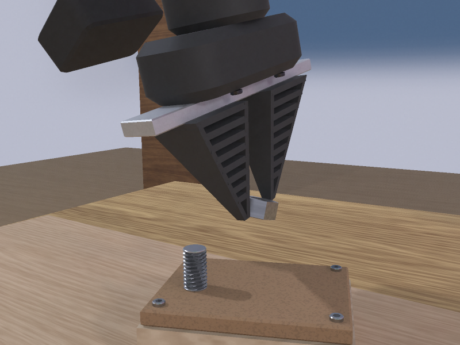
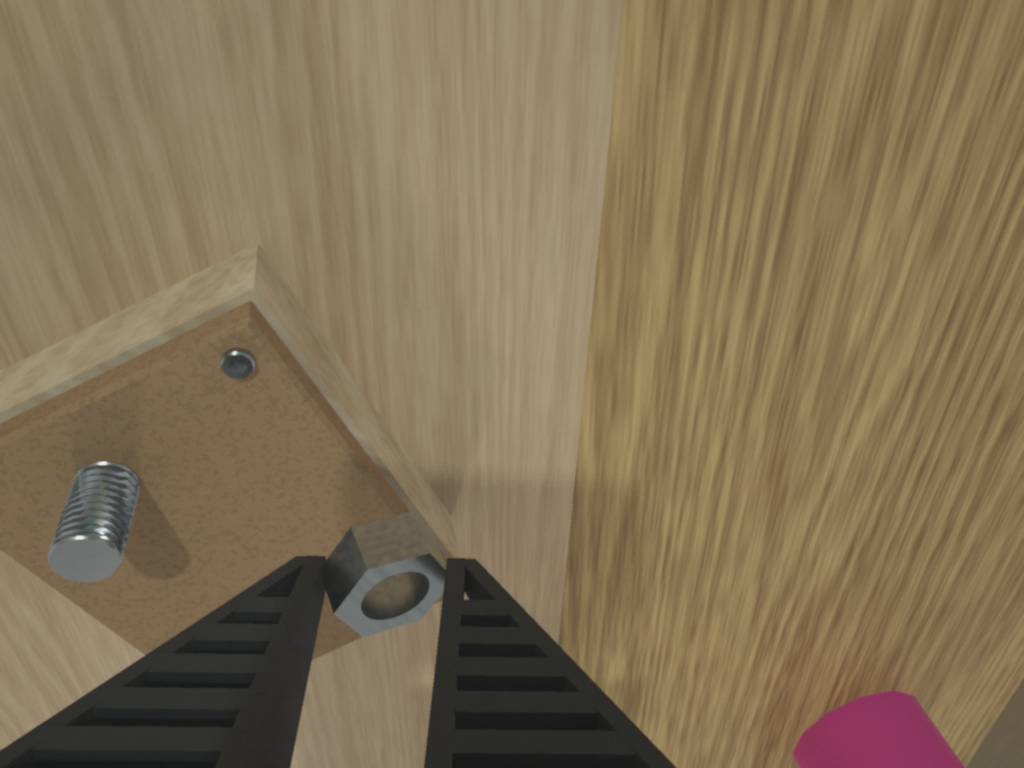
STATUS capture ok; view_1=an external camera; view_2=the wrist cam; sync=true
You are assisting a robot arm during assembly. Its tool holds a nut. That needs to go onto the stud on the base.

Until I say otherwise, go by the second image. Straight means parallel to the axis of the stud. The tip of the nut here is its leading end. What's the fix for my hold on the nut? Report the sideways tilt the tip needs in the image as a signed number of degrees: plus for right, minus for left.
13.6°
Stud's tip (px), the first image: x=194, y=247
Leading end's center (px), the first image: x=256, y=216
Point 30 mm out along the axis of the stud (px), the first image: x=192, y=175
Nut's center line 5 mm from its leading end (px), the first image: x=258, y=205
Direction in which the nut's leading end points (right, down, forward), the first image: [-0.19, 0.98, 0.04]
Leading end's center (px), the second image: x=378, y=553
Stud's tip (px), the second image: x=84, y=561
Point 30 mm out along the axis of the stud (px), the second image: x=25, y=757
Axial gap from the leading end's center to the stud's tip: 4.4 mm
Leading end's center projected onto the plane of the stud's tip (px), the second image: x=375, y=532
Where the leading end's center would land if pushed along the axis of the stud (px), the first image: x=256, y=225
